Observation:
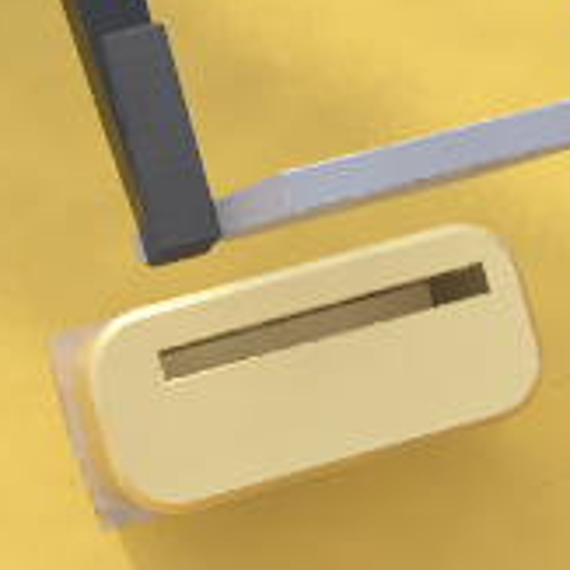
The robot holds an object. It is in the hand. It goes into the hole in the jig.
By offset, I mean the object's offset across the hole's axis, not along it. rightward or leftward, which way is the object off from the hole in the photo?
leftward
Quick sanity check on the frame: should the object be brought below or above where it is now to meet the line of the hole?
Below
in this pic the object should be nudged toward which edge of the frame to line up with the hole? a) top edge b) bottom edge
b
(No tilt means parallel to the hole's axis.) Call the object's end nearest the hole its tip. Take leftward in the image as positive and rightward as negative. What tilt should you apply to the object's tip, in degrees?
-3.8°
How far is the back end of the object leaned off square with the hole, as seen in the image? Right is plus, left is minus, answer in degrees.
3.8°
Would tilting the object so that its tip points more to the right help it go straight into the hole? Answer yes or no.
yes
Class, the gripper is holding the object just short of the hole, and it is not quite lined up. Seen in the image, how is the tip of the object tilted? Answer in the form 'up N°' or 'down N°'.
up 2.1°
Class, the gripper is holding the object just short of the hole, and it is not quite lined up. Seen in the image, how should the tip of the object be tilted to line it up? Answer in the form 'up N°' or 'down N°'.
down 2.1°
